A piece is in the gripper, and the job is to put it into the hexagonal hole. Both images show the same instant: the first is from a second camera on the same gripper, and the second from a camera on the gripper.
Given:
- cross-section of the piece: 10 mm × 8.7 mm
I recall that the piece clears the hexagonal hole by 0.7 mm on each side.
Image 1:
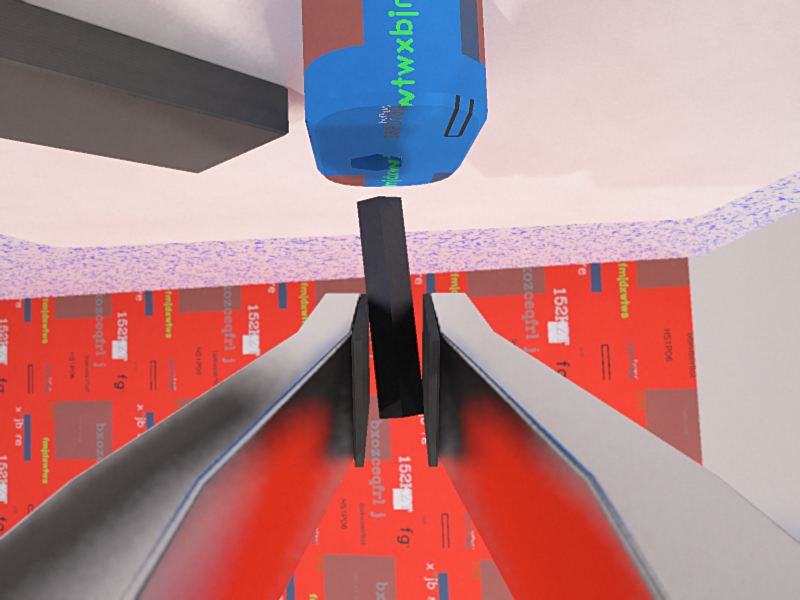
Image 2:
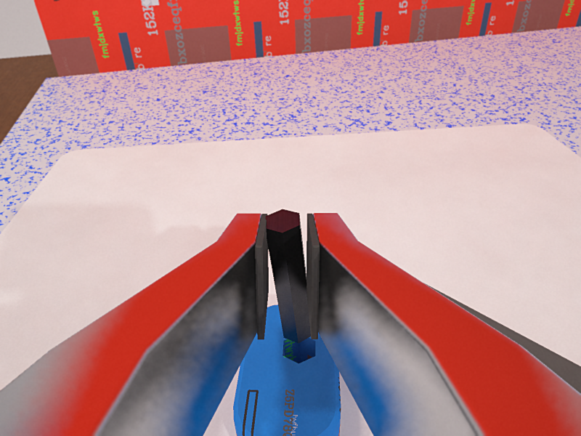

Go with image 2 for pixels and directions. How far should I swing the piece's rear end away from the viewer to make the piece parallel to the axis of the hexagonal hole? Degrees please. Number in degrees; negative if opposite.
1
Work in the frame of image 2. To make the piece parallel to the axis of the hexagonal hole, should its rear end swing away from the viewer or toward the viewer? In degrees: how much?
Away, 1°
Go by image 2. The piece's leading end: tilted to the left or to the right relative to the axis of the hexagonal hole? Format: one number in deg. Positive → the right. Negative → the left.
4
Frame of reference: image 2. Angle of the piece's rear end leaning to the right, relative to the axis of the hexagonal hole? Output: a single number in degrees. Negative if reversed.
-4
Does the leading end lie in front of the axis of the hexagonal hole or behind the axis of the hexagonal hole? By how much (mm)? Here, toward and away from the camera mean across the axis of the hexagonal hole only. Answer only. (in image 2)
Behind, 0.6 mm
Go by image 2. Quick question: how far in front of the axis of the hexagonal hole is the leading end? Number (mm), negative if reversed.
-0.6
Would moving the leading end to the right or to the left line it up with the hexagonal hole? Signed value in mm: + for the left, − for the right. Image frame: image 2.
-0.2
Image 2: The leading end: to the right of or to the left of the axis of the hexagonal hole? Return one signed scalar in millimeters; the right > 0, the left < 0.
-0.2
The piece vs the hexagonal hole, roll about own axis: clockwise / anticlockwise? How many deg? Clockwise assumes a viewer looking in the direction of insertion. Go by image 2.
Anticlockwise, 3°
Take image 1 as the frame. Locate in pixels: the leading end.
(379, 202)
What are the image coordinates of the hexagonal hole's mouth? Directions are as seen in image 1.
(376, 162)
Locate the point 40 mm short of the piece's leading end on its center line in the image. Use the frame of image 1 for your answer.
(401, 407)
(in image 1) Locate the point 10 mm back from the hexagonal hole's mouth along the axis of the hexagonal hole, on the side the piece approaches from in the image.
(378, 213)
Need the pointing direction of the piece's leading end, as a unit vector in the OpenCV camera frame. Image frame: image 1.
[-0.11, -0.99, 0.08]
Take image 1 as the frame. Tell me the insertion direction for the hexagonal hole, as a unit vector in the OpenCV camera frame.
[-0.04, -1.00, 0.07]
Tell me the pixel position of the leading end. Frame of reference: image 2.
(298, 329)
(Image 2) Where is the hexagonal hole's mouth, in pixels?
(299, 348)
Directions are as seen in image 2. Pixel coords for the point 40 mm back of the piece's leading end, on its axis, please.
(283, 225)
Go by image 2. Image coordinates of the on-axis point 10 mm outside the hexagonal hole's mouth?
(298, 326)
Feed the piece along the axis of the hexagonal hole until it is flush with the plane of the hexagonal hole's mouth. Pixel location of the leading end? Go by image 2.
(298, 346)
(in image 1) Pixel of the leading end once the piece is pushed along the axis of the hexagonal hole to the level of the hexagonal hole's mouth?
(377, 163)
